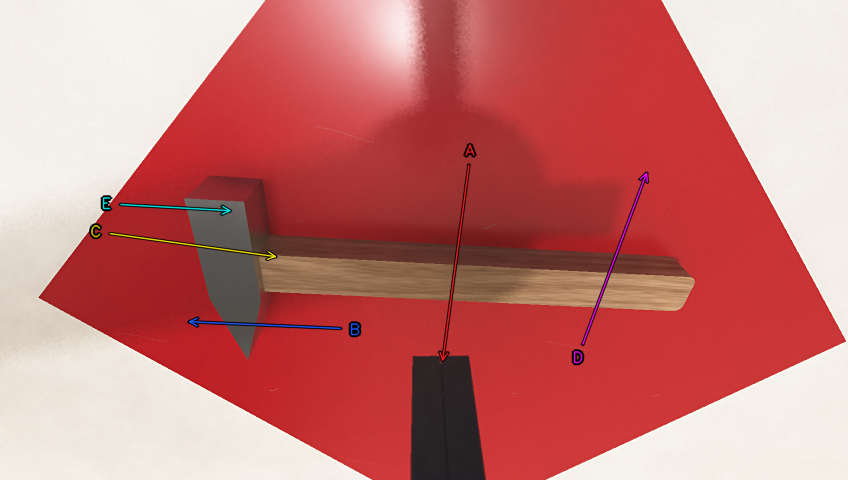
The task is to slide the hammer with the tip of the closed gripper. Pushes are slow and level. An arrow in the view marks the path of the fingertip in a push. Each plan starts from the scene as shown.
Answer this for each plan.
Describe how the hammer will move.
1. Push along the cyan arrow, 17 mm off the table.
It slides, and turns clockwise by about 20° (seen from above).
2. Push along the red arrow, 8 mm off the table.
It slides, and turns clockwise by about 40° (seen from above).
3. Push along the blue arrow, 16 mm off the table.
It slides, and turns clockwise by about 40° (seen from above).
